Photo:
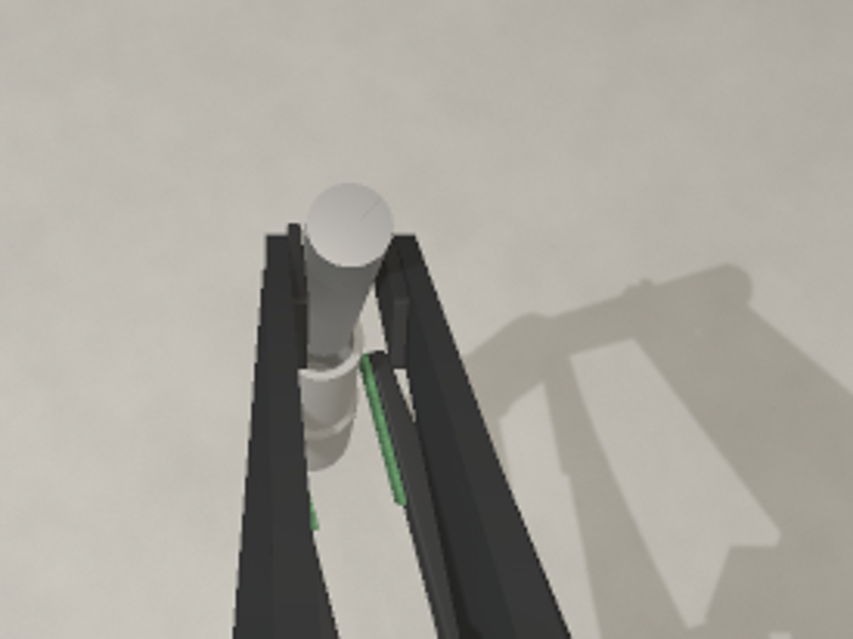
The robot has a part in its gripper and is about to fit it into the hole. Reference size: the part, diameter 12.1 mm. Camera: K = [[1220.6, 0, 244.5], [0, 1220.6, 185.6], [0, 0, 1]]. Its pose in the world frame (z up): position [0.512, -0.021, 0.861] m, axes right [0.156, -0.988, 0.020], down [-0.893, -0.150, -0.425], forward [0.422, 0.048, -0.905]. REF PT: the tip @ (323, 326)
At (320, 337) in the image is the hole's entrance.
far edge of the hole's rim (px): (324, 306)
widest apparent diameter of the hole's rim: 68 px
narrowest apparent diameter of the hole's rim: 63 px
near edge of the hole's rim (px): (316, 369)
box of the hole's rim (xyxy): [286, 306, 354, 370]
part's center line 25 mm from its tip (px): (329, 305)
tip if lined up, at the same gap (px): (323, 317)
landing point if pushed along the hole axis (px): (320, 347)
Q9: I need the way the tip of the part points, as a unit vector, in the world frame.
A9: [0.16, -0.01, -0.99]
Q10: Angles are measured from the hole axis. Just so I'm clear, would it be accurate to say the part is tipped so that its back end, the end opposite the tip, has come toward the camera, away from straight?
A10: Yes
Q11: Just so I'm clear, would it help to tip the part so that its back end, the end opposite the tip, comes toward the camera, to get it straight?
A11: No
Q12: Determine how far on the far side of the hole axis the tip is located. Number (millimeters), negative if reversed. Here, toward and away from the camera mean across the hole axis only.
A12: -2
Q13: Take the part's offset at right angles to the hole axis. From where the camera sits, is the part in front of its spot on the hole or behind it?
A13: in front
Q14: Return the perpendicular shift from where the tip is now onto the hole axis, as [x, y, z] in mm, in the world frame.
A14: [2.2, 0.4, -0.2]
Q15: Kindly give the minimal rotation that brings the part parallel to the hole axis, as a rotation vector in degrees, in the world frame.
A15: [-1, 13, 0]
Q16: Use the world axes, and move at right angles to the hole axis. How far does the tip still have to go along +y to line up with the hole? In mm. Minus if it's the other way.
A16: 0
